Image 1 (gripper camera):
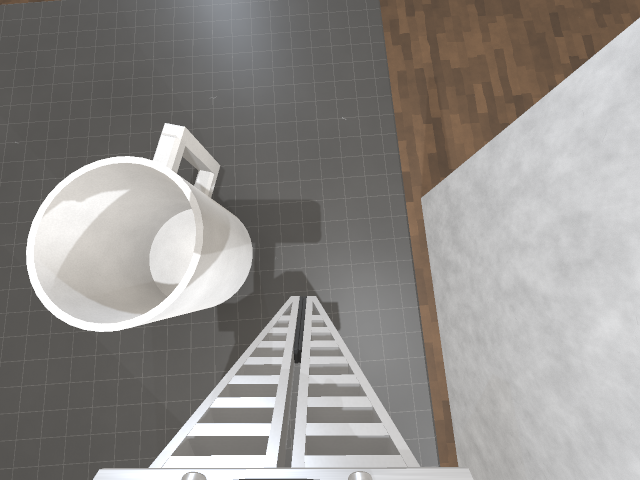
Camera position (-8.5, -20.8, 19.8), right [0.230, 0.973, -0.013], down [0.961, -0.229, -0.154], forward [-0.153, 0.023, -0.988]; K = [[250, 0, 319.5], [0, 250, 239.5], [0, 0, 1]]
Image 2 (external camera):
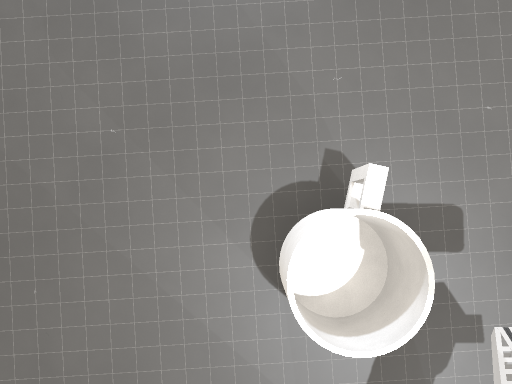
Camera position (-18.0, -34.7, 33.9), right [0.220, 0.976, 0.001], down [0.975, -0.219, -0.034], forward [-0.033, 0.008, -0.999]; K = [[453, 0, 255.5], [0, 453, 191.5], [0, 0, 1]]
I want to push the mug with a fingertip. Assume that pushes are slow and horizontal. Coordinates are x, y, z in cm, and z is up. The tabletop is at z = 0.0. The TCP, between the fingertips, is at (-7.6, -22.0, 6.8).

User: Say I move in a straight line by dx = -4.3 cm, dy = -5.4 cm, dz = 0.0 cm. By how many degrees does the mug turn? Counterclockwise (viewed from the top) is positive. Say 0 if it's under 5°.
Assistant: 0
